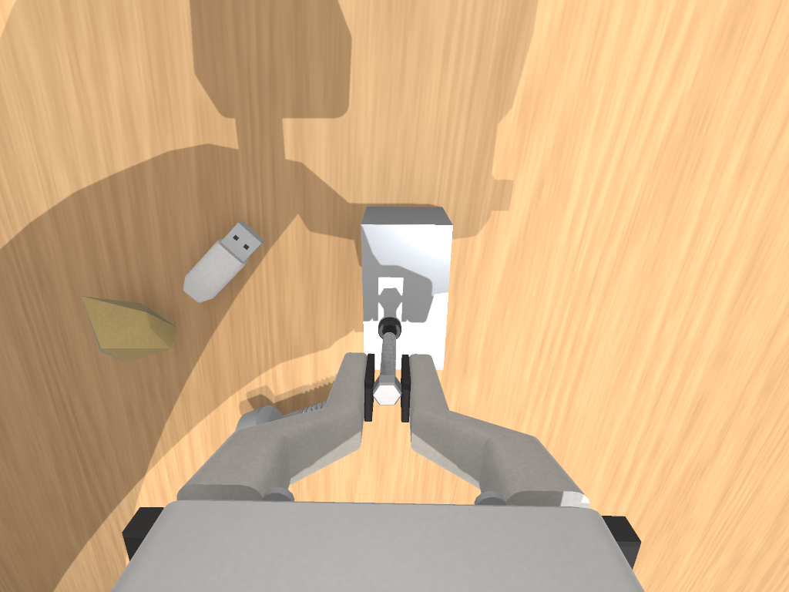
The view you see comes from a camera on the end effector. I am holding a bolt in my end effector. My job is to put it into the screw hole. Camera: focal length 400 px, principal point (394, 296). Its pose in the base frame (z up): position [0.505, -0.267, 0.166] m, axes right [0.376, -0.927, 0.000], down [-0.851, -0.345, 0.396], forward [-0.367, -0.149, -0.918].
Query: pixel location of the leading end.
(389, 337)
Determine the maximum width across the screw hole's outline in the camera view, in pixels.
15 px
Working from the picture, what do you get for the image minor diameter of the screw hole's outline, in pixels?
13 px
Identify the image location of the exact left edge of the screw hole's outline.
(382, 331)
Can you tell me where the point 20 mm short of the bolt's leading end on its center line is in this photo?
(388, 368)
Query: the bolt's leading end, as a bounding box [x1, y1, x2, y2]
[382, 331, 395, 343]
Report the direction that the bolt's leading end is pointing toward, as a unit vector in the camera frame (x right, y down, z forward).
[0.01, -0.40, 0.92]
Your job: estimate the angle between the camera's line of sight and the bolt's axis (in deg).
29 degrees
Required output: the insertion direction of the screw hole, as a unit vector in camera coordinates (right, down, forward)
[0.00, -0.40, 0.92]
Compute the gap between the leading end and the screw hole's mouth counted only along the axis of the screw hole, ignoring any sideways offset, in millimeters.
3 mm
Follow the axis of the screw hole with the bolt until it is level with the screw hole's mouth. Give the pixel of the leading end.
(389, 333)
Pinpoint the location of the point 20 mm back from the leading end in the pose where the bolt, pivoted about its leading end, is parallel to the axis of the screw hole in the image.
(388, 368)
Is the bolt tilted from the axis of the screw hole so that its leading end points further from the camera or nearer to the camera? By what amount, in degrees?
0 degrees
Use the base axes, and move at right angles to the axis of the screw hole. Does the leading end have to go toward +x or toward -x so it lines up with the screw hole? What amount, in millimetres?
+x, 1 mm
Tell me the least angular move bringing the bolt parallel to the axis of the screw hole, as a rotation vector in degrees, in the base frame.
[1, 0, 0]
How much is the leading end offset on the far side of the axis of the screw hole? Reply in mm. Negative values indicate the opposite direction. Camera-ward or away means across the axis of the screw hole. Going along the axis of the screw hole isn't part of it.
1
